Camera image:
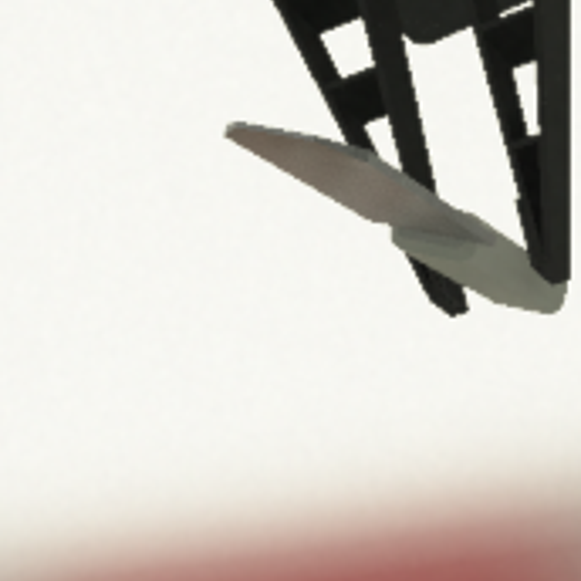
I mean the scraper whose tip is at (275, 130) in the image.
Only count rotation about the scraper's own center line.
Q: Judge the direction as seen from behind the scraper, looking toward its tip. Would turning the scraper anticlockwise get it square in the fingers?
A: No
